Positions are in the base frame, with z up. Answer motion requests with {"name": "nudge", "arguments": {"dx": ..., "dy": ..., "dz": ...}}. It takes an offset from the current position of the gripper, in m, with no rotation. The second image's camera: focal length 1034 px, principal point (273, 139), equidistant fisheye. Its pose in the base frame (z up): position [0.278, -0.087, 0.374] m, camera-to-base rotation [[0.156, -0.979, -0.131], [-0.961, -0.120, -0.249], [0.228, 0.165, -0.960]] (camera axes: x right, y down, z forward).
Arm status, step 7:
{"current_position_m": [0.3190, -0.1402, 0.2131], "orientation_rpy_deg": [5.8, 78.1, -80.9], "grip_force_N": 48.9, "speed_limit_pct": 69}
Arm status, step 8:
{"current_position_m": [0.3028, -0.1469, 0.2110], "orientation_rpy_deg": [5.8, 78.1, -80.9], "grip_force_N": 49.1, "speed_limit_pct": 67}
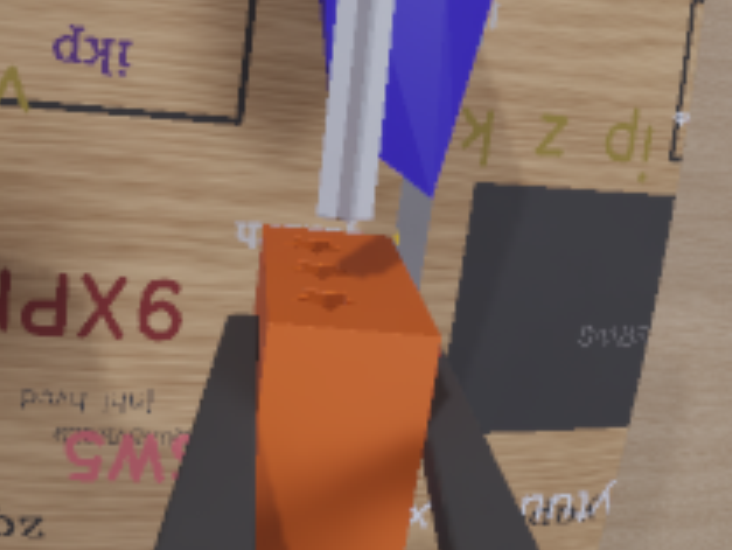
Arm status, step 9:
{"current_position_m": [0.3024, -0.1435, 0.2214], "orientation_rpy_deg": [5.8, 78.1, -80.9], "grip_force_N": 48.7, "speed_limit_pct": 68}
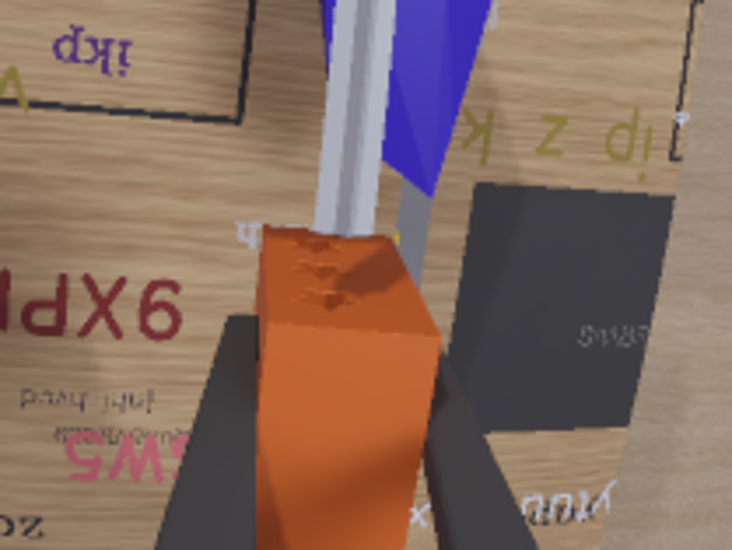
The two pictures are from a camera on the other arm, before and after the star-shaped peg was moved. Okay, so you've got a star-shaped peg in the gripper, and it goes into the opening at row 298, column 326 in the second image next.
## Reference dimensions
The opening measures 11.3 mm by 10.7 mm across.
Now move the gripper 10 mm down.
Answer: {"name": "nudge", "arguments": {"dx": 0.0000, "dy": 0.0000, "dz": -0.0100}}
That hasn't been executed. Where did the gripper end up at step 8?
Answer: [0.3028, -0.1469, 0.2110]
